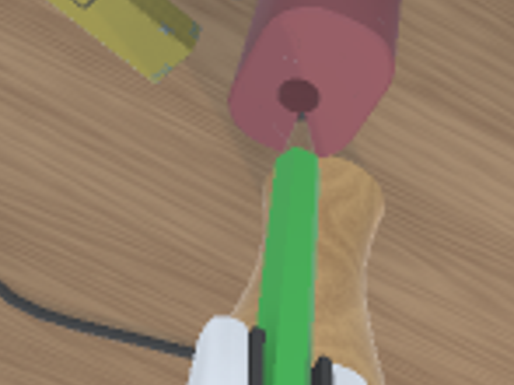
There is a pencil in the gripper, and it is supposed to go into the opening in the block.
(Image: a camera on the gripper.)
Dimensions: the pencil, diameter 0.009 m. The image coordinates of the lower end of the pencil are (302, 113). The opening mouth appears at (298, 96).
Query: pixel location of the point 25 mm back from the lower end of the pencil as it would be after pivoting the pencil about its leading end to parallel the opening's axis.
(284, 198)

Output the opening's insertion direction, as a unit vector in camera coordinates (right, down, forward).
[0.15, -0.62, 0.77]

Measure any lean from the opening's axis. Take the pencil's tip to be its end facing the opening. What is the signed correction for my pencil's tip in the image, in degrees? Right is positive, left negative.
3°

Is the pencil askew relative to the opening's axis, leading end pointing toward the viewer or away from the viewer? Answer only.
Away

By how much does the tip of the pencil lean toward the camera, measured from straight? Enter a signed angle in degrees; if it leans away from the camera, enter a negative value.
-10°

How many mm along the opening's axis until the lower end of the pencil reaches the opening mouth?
9.7 mm

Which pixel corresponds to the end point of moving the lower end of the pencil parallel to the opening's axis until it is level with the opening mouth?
(308, 85)

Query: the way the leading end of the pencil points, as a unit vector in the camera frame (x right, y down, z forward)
[0.06, -0.48, 0.88]

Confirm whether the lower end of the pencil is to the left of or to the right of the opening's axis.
Right

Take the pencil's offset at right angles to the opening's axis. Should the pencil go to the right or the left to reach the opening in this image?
The left

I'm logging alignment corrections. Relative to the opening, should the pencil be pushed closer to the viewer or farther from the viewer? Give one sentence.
It should be pushed farther from the viewer.

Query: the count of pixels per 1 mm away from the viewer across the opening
3.6

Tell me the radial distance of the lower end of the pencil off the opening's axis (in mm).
3.9
